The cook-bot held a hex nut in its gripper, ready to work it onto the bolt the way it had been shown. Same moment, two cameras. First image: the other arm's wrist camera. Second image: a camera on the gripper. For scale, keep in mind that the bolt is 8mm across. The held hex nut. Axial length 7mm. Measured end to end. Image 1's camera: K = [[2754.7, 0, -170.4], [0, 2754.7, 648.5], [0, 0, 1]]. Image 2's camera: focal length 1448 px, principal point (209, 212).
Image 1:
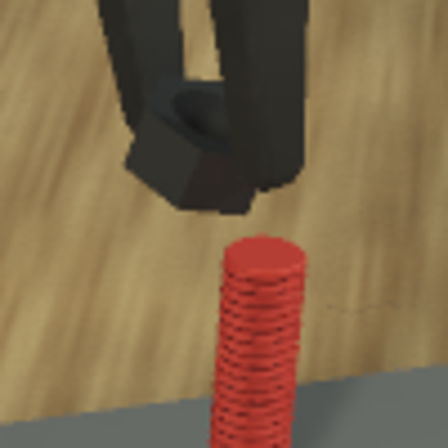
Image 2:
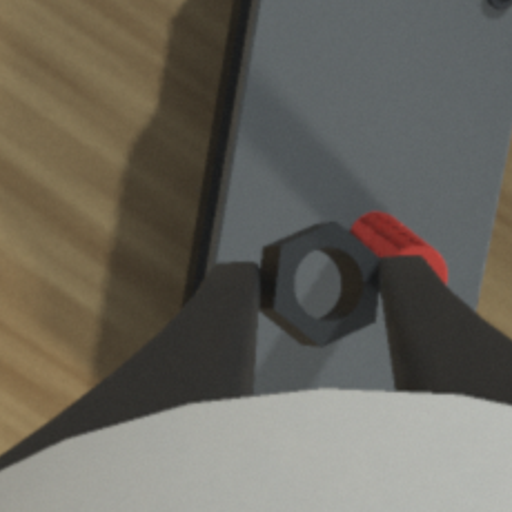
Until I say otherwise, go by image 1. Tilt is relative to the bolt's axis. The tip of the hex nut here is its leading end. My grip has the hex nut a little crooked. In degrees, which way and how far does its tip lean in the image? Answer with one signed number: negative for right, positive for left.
17°

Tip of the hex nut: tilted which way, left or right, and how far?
17° to the left

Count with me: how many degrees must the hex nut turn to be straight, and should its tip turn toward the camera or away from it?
5 degrees, toward the camera.

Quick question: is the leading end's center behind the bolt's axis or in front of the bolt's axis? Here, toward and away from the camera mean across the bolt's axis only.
Behind

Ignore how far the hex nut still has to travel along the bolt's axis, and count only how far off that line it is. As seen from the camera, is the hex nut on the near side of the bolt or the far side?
far
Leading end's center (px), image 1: (190, 175)
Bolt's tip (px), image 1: (265, 253)
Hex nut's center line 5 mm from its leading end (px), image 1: (208, 132)
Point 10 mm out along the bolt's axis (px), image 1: (273, 153)
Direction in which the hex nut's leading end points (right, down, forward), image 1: [-0.26, 0.71, 0.65]
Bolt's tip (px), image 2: (417, 276)
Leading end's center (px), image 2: (307, 284)
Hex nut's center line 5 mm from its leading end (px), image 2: (323, 284)
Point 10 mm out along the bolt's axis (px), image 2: (435, 293)
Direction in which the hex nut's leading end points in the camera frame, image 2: [-0.30, 0.05, 0.95]
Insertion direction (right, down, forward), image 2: [-0.07, -0.16, 0.98]
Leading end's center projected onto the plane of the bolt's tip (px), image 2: (305, 280)
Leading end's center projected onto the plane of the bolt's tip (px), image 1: (189, 196)
